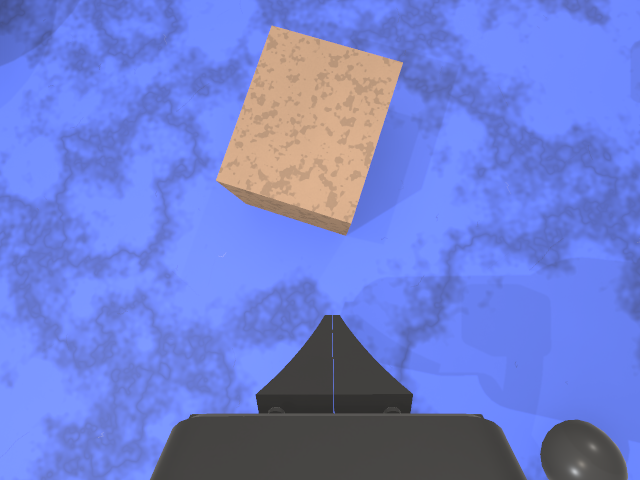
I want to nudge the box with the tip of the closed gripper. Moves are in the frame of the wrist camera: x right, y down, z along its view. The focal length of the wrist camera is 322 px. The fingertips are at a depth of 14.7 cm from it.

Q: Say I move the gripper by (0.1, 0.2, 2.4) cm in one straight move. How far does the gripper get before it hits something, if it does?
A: About 1.7 cm

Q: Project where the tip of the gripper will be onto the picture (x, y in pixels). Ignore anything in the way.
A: (332, 318)

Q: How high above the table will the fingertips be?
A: -0.5 cm
